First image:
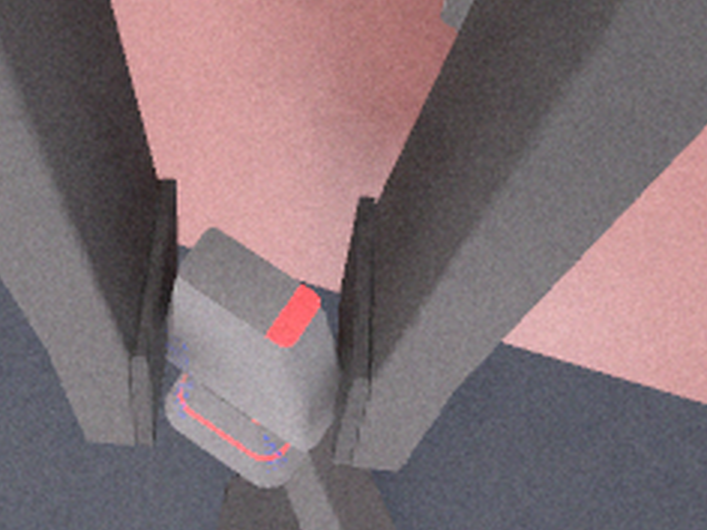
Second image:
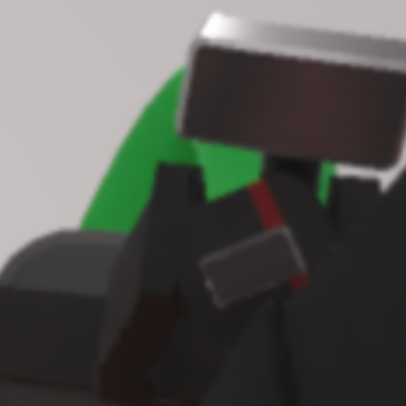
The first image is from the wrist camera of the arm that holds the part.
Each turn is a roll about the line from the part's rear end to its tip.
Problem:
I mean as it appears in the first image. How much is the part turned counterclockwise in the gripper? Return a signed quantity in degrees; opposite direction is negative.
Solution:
-29
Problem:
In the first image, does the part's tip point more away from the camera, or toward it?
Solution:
away
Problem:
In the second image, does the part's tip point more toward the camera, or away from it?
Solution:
toward
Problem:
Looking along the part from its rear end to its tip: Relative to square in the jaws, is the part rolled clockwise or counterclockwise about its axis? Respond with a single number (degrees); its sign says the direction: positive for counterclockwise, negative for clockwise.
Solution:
-29
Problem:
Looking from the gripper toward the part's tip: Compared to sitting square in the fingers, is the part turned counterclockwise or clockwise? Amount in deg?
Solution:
clockwise, 29 degrees
